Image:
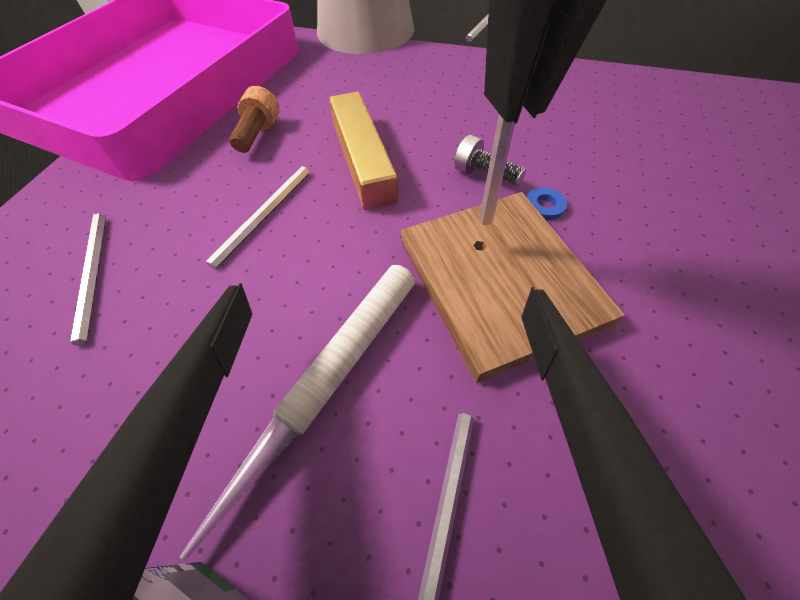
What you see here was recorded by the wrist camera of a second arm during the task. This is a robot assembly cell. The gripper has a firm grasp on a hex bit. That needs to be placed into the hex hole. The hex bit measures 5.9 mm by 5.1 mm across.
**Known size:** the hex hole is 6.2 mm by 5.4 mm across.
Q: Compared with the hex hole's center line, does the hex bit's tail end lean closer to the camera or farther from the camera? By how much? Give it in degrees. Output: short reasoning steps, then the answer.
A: Lower end at (485, 221)
30 mm back along its center line: (499, 156)
If it were straight, that would be at (500, 161)
The difference has a component of 5.4 px farther from the camera
At about 1.81 px/mm, that's 5.4 / 1.81 = 3.0 mm
Its tail end leans asin(3.0 / 30) = 6° that way, so its lower end points closer to the camera
Answer: 6 degrees farther
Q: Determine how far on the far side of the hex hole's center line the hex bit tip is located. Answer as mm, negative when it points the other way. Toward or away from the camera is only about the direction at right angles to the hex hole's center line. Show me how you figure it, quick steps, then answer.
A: Lower end at (485, 221), hex hole at (480, 245)
Gap along the axis ≈ 15.8 mm
Pushed straight in, it lands at (479, 245)
Its miss has a component of 0.2 px closer to the camera
Scale that way ≈ 1.67 px/mm
Offset = 0.2 / 1.67 = 0.1 mm
Answer: -0.1
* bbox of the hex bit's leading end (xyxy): [479, 217, 492, 225]
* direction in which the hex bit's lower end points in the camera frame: [0.02, 0.62, 0.79]
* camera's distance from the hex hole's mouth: 17.9 cm
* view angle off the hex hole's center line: 41 degrees
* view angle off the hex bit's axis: 51 degrees
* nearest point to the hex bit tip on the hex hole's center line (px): (485, 221)
